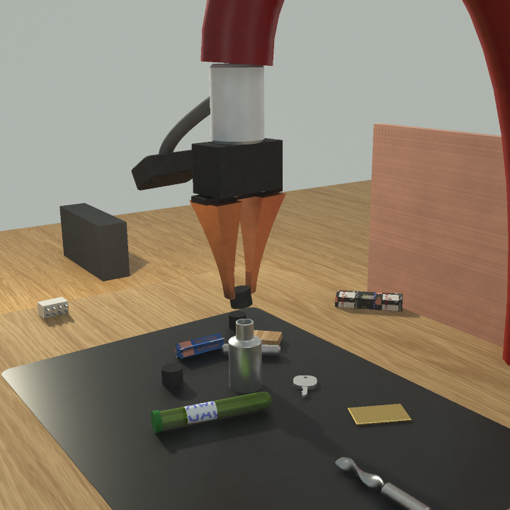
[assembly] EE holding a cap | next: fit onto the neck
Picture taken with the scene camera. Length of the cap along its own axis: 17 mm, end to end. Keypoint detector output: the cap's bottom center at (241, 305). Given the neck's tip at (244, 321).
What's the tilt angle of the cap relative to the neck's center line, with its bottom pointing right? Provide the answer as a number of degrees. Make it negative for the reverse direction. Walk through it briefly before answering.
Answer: Bottom at (241, 305)
10 mm back along its center line: (240, 295)
If it were straight, that would be at (241, 295)
The difference has a component of 1.7 px left
At about 1.02 px/mm, that's 1.7 / 1.02 = 1.7 mm
Its top leans asin(1.7 / 10) = 10° that way, so its bottom points right
Answer: 10
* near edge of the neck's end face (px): (244, 325)
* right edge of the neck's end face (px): (253, 321)
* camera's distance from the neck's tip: 68.1 cm
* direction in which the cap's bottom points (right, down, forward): [0.17, 0.95, 0.26]
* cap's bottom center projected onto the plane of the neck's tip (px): (242, 319)
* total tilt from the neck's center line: 9 deg
